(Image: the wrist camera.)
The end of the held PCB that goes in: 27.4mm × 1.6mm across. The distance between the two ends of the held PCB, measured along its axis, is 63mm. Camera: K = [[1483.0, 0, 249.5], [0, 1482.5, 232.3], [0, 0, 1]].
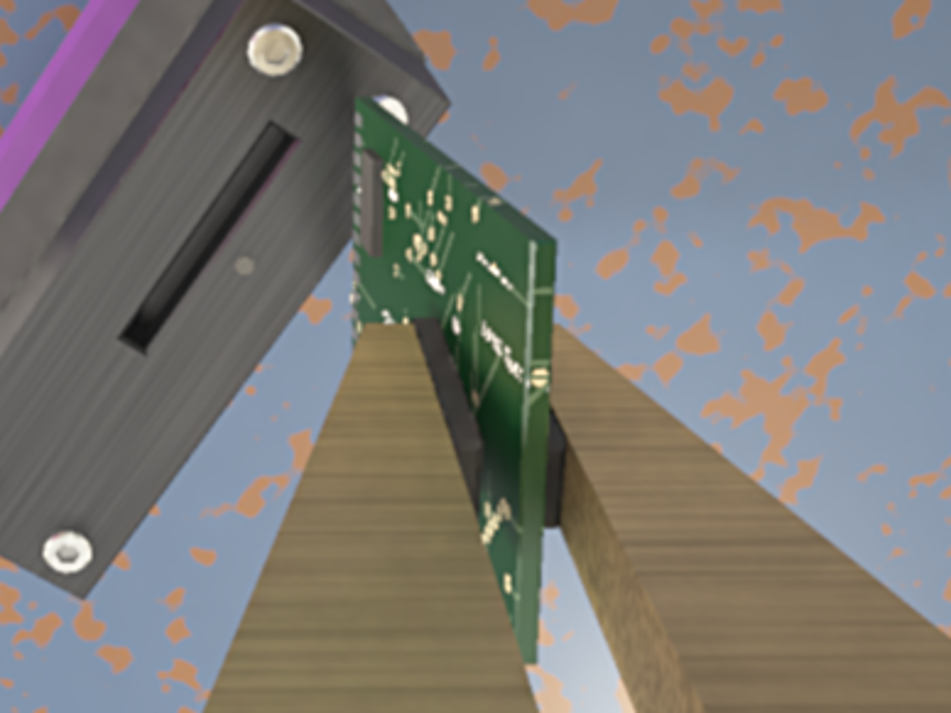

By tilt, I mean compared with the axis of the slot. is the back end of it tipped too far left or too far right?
right

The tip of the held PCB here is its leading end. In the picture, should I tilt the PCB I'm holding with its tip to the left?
No

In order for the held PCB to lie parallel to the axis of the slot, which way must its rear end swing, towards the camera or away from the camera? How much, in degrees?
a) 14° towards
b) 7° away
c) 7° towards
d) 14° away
b

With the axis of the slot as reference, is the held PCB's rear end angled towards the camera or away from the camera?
towards

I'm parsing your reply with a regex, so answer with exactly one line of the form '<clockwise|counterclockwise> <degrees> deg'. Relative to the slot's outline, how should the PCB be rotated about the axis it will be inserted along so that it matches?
clockwise 34 deg

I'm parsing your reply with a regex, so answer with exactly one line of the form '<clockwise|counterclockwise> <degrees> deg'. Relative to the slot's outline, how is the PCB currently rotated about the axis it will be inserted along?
counterclockwise 34 deg

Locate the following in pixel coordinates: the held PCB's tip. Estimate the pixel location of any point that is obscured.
[360, 230]

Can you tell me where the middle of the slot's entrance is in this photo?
[207, 241]

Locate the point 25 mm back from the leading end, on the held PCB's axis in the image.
[409, 294]

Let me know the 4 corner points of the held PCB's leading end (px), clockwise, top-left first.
[355, 96], [370, 96], [366, 358], [350, 358]

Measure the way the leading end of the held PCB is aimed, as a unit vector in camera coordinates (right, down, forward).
[-0.09, -0.22, 0.97]

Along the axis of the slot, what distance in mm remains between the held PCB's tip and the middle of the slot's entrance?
8 mm

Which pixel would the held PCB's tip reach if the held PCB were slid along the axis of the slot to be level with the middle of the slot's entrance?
[351, 204]

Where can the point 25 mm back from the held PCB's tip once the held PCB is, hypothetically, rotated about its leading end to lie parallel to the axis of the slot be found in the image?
[396, 329]

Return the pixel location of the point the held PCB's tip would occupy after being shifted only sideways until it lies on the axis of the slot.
[209, 268]
